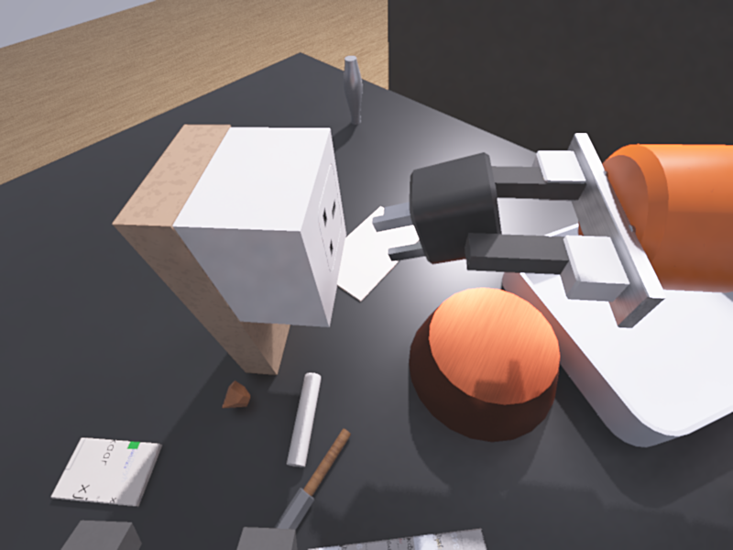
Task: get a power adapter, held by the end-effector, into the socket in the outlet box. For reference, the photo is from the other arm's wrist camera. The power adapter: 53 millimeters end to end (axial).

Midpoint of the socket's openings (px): (331, 219)
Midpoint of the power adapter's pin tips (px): (383, 226)
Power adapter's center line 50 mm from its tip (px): (489, 205)
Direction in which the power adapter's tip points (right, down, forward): [-0.93, 0.15, 0.34]
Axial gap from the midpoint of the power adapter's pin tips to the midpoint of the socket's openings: 26.7 mm
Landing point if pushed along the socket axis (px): (329, 224)
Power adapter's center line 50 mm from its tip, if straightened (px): (487, 230)
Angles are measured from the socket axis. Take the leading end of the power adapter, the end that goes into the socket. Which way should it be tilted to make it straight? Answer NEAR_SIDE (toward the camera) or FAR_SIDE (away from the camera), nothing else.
NEAR_SIDE
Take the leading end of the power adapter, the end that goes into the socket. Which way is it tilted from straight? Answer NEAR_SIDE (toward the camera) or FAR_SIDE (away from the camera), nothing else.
FAR_SIDE
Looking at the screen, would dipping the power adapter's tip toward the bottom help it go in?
No
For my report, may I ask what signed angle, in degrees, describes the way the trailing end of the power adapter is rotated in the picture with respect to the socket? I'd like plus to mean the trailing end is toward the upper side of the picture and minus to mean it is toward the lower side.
+12.9°
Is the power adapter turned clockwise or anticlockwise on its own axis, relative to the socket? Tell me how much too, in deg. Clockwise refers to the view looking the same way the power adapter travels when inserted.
Clockwise, 0.9°
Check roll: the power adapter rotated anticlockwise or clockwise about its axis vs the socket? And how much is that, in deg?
Clockwise, 0.9°
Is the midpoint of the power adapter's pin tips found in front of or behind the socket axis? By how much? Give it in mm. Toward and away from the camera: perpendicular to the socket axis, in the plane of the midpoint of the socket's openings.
Unclear from this view: somewhere between 8.0 mm in front and 3.0 mm behind. I'd look again from closer, or from another side.
